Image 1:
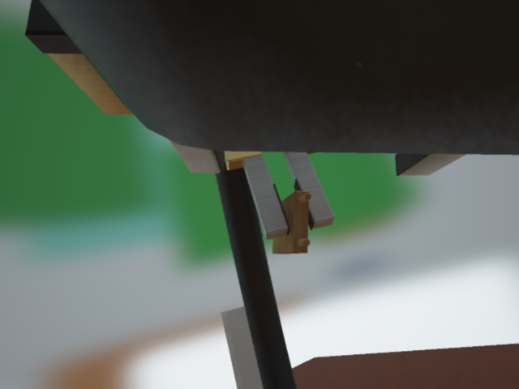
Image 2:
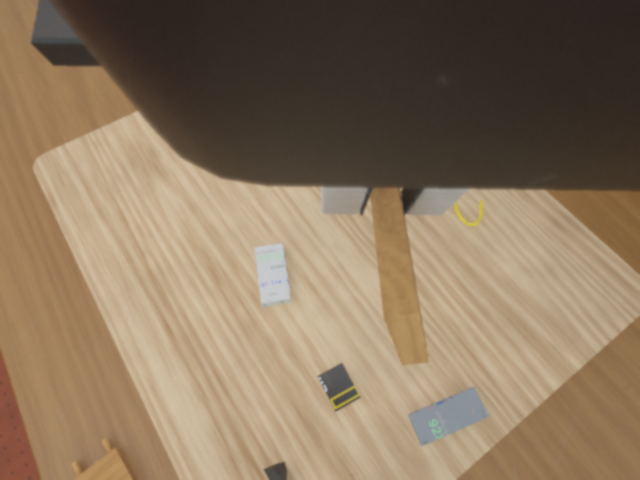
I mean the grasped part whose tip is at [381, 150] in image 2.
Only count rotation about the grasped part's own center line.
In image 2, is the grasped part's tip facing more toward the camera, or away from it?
Away
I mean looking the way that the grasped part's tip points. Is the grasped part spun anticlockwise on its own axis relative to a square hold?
Yes
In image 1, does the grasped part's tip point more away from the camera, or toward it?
Toward
